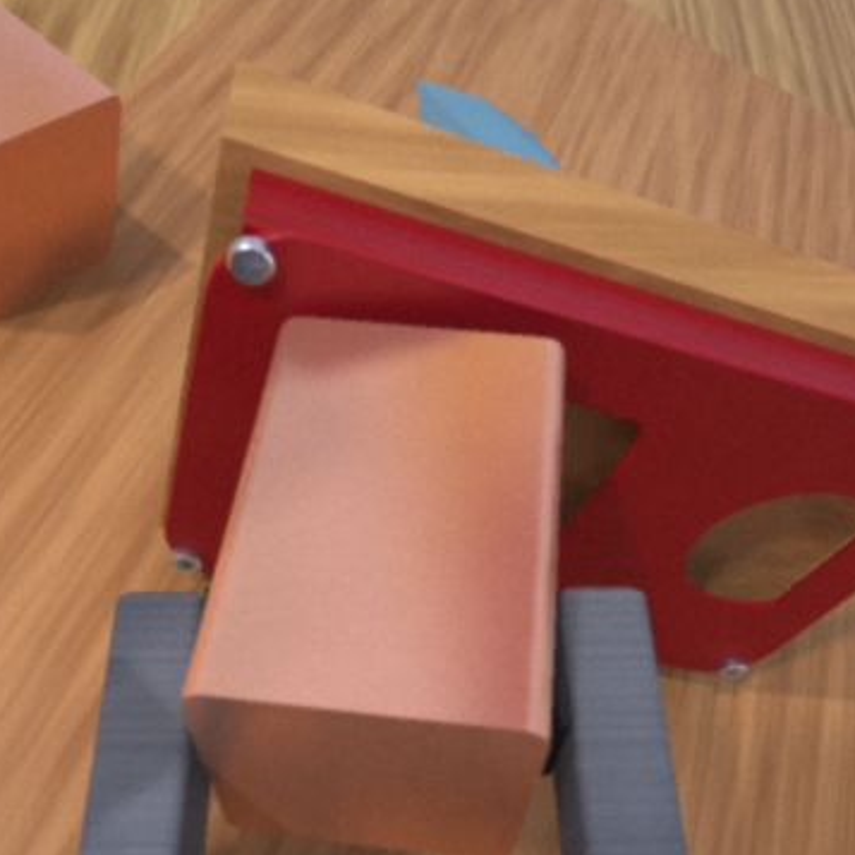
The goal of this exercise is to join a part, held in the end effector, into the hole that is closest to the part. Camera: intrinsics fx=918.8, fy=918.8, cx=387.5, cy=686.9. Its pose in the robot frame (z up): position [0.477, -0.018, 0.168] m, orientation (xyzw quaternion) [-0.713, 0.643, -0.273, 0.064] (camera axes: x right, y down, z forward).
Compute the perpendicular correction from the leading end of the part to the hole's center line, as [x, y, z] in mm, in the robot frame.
[0.0, -15.3, -11.6]

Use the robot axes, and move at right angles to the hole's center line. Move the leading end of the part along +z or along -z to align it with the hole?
-z

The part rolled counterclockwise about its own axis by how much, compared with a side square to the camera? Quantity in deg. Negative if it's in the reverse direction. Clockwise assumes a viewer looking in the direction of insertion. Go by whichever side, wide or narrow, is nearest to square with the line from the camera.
4.3

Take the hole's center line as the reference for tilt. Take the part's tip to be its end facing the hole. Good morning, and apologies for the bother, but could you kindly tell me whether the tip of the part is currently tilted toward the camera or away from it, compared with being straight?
Away

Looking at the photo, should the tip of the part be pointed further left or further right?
It should be pointed further left.

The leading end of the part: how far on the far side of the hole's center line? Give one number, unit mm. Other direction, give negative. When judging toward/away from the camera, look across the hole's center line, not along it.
-16

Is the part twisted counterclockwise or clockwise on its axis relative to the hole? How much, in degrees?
17.7° counterclockwise

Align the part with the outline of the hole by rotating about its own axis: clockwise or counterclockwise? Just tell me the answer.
Clockwise

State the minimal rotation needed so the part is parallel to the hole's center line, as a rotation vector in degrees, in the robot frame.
[0, 0, 6]

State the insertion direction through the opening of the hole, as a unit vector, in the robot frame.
[1.00, 0.00, 0.00]

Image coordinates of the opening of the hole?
[477, 482]

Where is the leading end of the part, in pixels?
[417, 435]

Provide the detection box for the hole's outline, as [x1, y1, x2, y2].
[328, 361, 650, 572]

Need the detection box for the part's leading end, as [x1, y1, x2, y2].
[277, 314, 569, 530]

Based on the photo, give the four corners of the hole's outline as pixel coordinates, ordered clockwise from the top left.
[400, 361], [650, 428], [534, 572], [328, 528]

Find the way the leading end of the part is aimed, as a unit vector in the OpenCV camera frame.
[0.12, -0.86, 0.49]

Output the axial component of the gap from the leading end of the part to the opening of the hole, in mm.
4

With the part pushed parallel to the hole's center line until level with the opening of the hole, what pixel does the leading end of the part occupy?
[418, 416]
